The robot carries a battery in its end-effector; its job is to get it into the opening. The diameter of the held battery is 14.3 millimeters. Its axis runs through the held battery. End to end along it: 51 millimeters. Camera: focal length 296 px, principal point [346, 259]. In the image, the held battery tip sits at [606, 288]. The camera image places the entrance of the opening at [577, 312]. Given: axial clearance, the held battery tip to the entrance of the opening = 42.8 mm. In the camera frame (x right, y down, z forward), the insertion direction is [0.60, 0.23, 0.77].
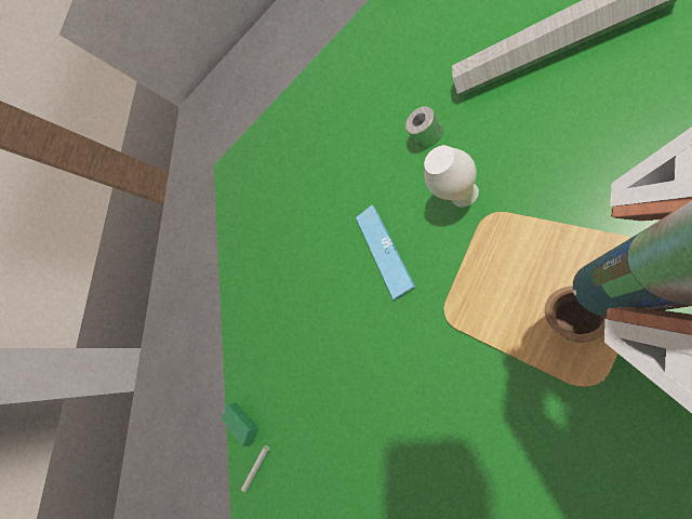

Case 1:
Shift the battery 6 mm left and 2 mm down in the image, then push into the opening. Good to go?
Not yet. Swing the battery's top 16.3 degrees left, pivoting on its tip. Then make that move, and slide it straight in.
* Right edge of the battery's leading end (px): [642, 286]
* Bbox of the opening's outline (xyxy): [552, 292, 604, 333]
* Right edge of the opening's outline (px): [603, 311]
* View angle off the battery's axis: 22.2 degrees
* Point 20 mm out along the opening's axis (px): [577, 307]
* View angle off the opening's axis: 5.1 degrees
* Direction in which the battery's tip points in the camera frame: [0.35, 0.25, 0.90]
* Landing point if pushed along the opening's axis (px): [597, 306]
